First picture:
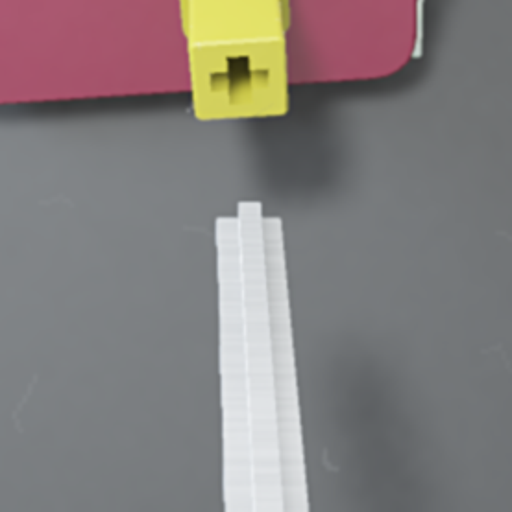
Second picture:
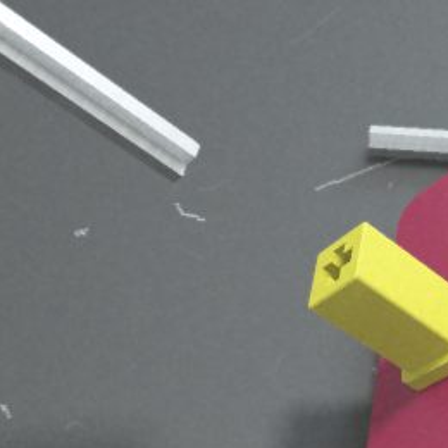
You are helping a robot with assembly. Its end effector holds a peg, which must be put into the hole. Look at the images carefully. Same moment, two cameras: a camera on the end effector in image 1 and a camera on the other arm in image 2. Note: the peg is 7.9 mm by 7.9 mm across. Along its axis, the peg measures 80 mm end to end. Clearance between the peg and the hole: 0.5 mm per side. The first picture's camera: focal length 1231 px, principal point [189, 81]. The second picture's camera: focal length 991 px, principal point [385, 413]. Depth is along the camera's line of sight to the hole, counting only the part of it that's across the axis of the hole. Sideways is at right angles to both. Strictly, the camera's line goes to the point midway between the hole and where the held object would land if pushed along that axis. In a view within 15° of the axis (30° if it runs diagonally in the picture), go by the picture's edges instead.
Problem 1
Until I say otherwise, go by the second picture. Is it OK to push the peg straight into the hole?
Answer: No. Twist the peg 5° counterclockwise, as seen from its rear end. Then slide it straight in.
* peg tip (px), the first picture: [248, 226]
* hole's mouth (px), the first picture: [239, 80]
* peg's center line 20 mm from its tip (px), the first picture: [255, 340]
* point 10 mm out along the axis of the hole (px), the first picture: [241, 119]
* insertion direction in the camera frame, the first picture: [0.00, -0.56, 0.83]
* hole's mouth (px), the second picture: [336, 264]
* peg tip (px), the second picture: [184, 162]
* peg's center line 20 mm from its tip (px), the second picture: [77, 88]
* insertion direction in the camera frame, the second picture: [0.73, 0.44, 0.52]
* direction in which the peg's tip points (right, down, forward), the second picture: [0.73, 0.44, 0.52]
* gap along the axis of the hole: 33.0 mm
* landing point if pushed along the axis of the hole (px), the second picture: [334, 265]
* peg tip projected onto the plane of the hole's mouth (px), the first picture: [239, 82]
